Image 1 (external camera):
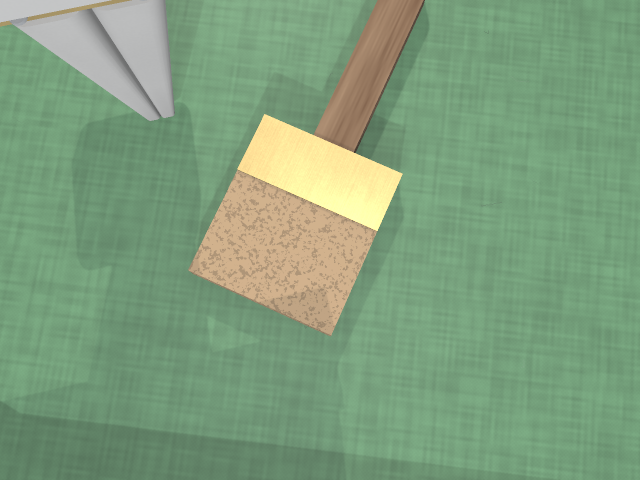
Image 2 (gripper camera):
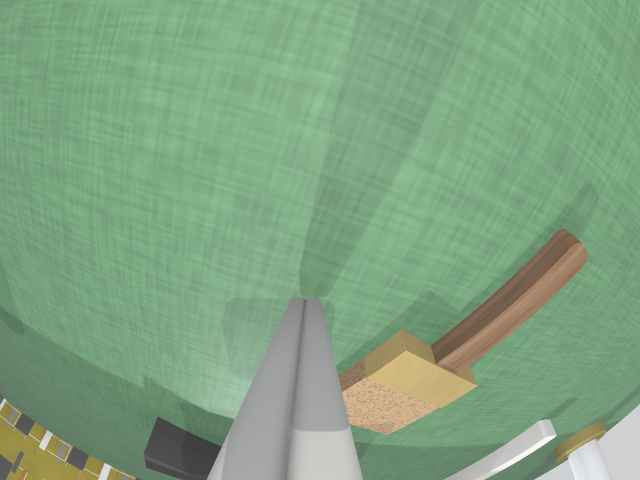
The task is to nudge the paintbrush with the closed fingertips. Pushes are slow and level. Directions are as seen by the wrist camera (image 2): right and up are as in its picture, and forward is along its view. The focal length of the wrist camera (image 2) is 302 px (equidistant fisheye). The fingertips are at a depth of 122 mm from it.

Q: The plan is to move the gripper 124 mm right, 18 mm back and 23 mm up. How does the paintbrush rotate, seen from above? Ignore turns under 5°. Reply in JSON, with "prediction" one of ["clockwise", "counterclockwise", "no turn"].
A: {"prediction": "clockwise"}
